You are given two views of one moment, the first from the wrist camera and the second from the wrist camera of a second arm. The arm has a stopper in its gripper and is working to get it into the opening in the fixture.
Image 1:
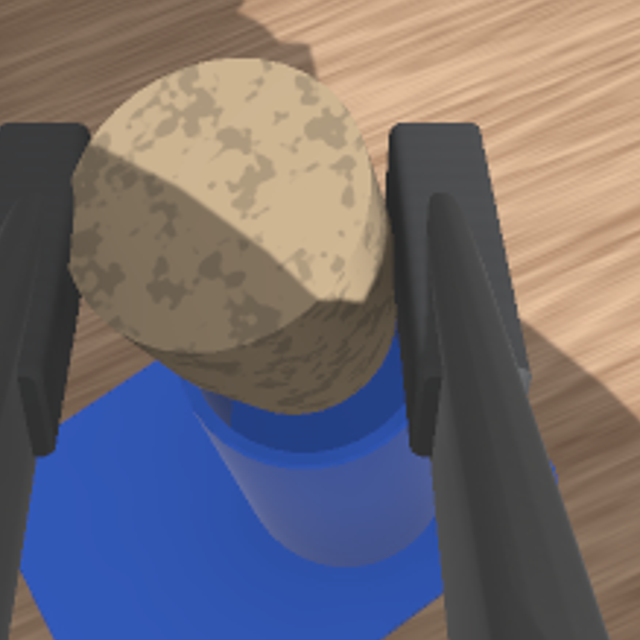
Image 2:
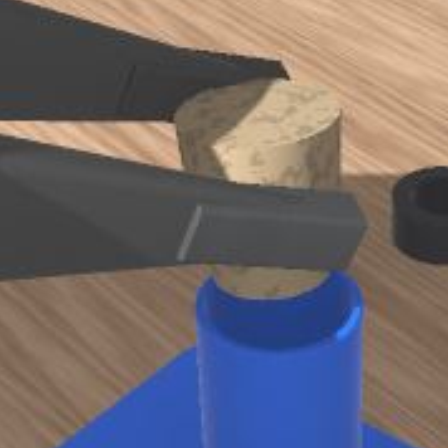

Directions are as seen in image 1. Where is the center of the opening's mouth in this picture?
[306, 331]
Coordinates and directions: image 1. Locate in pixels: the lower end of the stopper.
[299, 316]
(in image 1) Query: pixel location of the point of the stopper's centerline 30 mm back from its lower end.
[218, 203]
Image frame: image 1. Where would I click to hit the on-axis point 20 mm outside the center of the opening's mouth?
[286, 261]
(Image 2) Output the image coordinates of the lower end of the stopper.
[272, 269]
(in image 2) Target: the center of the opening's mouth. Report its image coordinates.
[279, 301]
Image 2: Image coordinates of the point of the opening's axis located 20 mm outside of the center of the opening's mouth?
[277, 214]
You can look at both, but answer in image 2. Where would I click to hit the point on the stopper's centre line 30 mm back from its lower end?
[258, 121]
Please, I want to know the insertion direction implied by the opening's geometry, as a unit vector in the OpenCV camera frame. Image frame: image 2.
[-0.01, 0.78, 0.62]
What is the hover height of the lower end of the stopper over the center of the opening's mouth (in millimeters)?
7.9 mm
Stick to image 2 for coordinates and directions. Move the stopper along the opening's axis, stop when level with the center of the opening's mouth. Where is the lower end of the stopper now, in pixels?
[272, 302]
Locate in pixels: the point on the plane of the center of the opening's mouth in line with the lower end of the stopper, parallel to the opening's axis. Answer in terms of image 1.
[307, 341]
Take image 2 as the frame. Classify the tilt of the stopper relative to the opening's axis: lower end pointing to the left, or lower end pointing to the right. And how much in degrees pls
right, 3.4°
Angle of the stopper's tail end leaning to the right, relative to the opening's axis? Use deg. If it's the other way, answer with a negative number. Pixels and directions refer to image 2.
-3.4
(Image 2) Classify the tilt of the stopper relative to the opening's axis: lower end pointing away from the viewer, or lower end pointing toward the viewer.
toward
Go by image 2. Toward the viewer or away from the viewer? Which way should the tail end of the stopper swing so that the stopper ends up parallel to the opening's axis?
toward
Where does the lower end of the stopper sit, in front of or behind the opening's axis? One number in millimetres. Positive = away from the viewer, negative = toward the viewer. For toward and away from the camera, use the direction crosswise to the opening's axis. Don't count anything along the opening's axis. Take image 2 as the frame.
-0.4
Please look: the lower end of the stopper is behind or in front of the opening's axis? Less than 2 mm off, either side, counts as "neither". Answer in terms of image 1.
neither
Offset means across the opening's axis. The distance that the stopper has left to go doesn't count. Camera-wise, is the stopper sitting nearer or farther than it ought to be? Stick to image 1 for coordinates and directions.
nearer
